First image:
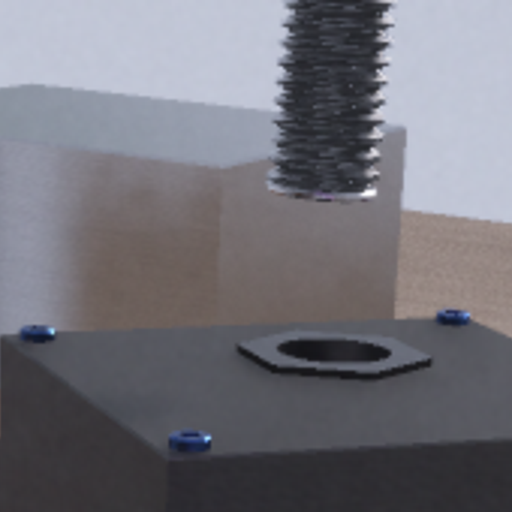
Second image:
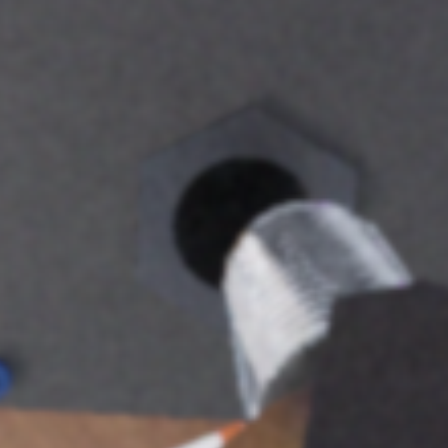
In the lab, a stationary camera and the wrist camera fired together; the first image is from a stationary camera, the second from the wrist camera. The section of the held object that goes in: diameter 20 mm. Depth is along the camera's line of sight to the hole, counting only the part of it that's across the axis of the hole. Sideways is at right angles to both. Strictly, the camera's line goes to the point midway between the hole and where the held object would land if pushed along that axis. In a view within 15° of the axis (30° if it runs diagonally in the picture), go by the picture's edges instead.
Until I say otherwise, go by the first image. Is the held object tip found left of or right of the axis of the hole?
Left
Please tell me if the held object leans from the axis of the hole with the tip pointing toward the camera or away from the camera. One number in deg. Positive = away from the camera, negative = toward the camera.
0
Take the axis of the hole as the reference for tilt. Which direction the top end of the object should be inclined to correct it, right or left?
It should be inclined to the left.
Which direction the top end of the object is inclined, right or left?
It is inclined to the right.
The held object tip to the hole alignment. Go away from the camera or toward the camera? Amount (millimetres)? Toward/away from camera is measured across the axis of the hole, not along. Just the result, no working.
Away, 3 mm
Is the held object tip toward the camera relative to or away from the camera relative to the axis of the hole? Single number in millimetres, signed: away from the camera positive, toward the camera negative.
-3
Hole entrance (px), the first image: x=333, y=350
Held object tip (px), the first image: x=321, y=192
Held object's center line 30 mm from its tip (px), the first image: x=338, y=13
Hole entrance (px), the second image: x=244, y=226
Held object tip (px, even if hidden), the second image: x=308, y=278
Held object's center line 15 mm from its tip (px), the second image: x=323, y=317
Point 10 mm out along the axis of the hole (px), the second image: x=251, y=246
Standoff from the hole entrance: 28 mm
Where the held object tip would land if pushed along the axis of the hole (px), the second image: x=279, y=217
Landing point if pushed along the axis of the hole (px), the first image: x=311, y=353
